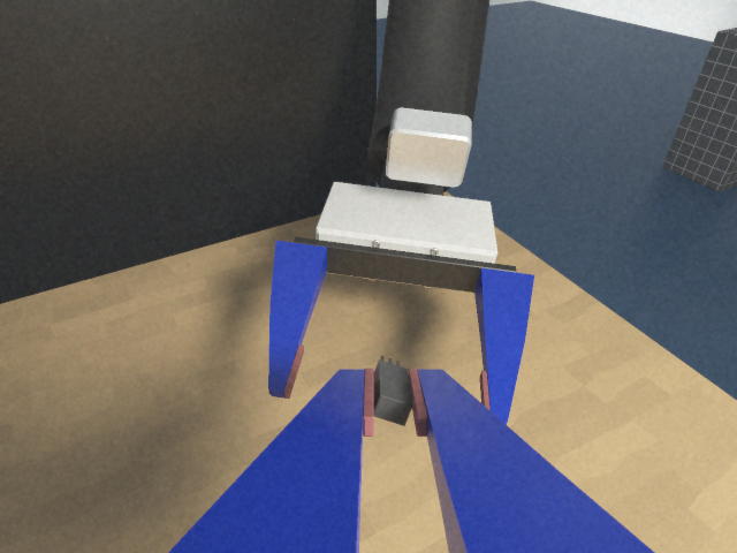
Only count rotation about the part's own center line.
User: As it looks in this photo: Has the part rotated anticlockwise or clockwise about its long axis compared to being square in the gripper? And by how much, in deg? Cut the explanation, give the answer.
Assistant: clockwise, 19°
